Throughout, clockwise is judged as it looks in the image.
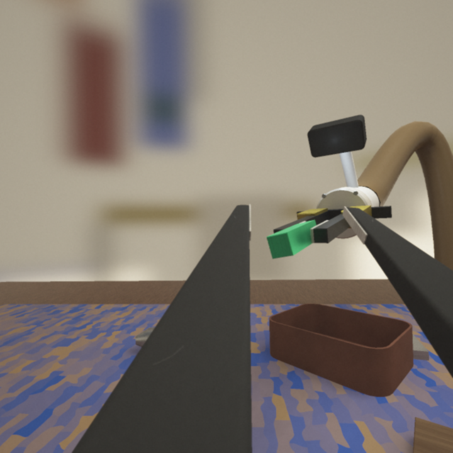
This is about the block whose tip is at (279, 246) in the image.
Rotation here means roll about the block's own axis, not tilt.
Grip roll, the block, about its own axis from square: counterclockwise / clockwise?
counterclockwise

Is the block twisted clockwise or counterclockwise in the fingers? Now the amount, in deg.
11 deg counterclockwise
